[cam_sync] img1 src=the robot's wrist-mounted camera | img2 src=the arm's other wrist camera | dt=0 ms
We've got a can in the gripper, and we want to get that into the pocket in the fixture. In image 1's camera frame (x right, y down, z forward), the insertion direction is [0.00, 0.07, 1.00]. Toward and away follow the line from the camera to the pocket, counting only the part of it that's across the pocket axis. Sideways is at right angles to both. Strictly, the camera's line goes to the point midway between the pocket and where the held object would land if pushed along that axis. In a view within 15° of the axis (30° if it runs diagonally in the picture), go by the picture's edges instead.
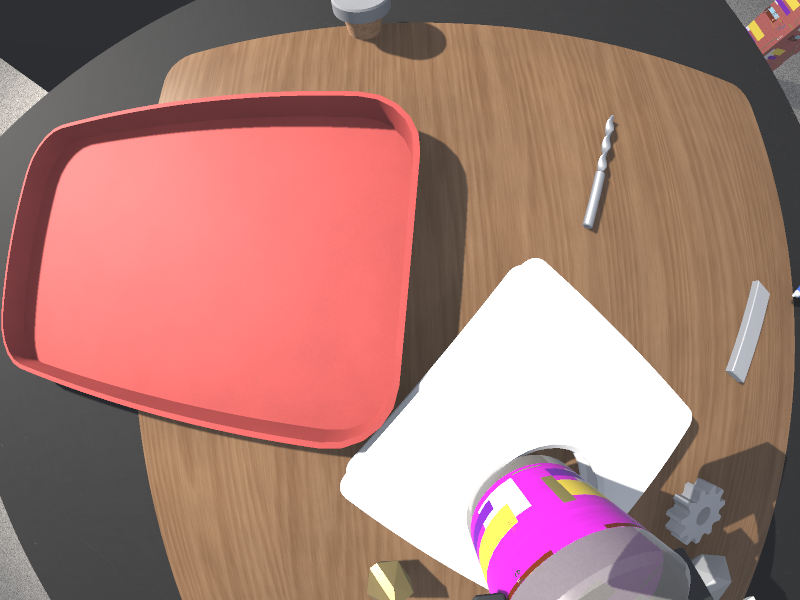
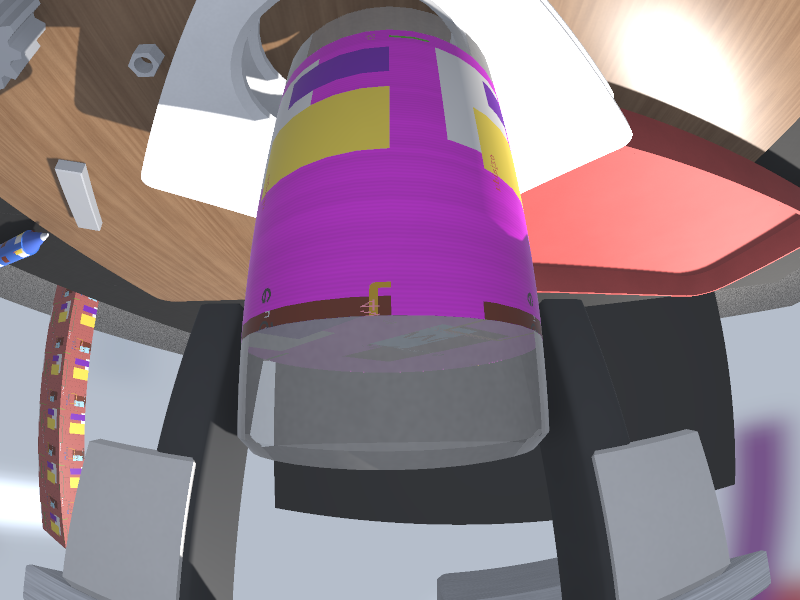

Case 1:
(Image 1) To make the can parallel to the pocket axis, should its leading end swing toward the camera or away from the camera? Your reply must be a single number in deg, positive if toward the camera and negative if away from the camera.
0

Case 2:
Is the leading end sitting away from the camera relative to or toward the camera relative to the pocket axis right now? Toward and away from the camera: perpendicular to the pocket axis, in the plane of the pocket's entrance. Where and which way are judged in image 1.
toward

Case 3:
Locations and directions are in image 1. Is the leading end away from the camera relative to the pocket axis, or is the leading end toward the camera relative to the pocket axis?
toward
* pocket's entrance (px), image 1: (544, 508)
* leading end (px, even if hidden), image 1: (523, 507)
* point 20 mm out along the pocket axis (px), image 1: (564, 532)
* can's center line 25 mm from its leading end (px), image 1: (546, 539)
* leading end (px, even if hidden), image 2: (389, 87)
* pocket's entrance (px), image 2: (349, 82)
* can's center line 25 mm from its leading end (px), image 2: (389, 174)
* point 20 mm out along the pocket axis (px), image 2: (342, 147)
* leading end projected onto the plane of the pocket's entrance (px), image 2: (389, 87)
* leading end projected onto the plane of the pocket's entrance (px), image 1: (523, 506)
